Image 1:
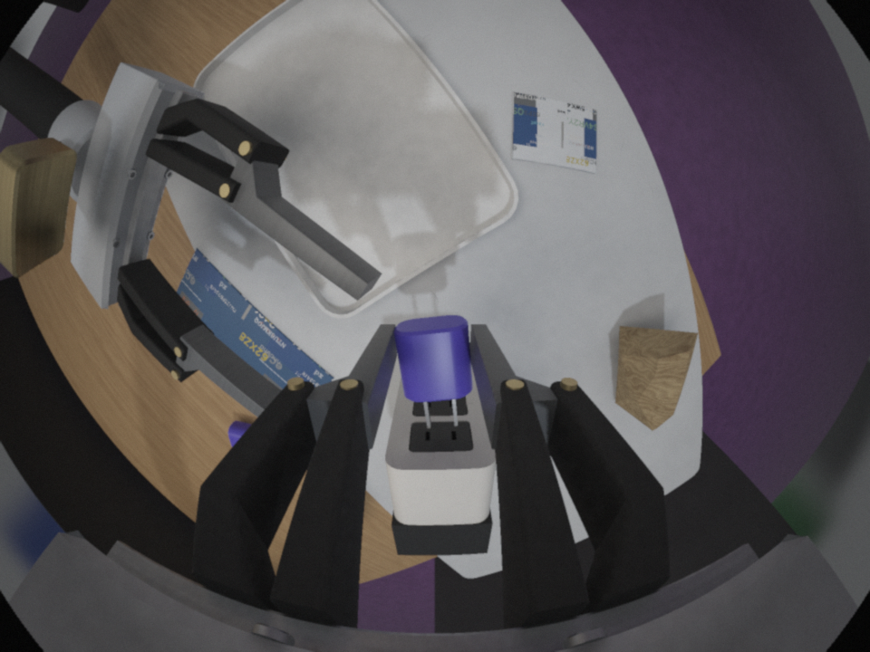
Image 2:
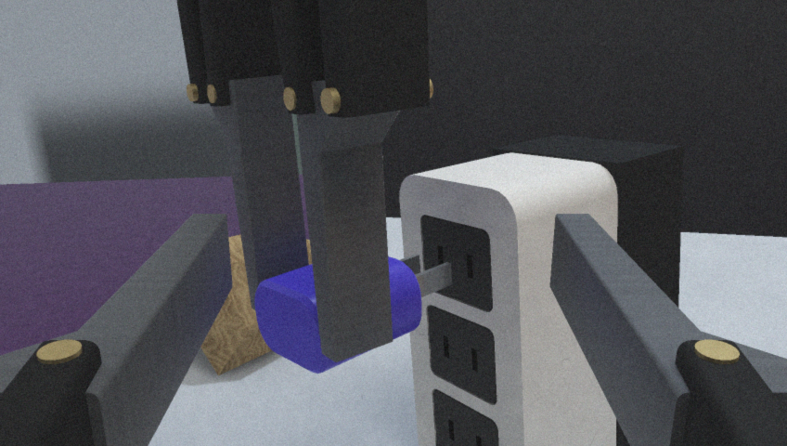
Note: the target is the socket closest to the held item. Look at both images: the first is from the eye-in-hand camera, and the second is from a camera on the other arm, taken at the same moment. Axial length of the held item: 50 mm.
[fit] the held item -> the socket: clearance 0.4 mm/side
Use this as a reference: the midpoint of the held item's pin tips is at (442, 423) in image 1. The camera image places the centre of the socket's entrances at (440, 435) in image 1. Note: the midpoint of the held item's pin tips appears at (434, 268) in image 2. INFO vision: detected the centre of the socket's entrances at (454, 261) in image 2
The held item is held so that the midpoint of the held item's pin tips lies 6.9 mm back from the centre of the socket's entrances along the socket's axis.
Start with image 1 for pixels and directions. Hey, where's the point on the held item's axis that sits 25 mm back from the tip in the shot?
(437, 377)
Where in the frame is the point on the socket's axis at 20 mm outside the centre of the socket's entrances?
(440, 401)
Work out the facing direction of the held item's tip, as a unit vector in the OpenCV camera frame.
[0.11, 0.94, 0.31]
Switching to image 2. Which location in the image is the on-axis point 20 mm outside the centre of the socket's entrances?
(400, 279)
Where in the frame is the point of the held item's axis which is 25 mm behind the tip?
(367, 295)
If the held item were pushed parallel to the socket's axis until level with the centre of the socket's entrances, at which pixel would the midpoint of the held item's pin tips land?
(452, 262)
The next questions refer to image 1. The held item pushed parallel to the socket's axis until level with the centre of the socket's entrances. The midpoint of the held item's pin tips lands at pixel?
(442, 435)
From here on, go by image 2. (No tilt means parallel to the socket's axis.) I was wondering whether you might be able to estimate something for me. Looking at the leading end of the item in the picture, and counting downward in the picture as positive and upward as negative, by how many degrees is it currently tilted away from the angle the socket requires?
-3°
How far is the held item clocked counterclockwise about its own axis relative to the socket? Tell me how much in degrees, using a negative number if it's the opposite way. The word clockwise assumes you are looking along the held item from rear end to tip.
0
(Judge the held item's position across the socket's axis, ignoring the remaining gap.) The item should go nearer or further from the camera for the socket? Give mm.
Nearer, 1.0 mm.
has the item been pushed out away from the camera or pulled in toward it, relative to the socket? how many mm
pushed out away from the camera, 1.0 mm
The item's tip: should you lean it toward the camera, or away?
toward
